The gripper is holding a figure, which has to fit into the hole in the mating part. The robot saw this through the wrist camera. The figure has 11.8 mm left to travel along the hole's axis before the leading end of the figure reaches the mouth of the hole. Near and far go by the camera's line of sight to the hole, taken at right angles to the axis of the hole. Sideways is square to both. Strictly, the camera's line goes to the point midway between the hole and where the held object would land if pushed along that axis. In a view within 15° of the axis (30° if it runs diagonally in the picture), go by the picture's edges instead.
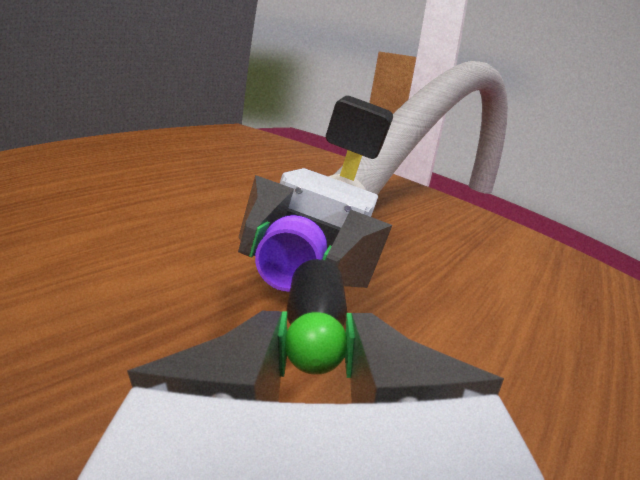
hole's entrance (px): (287, 261)
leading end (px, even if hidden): (317, 282)
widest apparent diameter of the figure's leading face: 49 px
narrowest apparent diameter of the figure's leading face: 44 px
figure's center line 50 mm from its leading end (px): (316, 346)
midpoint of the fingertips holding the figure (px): (316, 332)
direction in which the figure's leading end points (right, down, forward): [0.00, -0.31, 0.95]
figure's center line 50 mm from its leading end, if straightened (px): (301, 341)
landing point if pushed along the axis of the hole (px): (319, 273)
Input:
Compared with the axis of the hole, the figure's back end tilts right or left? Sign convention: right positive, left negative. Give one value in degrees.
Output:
5.7
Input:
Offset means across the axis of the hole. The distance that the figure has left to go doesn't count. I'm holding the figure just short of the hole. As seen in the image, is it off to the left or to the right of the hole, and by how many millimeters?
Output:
To the right, 16.8 mm
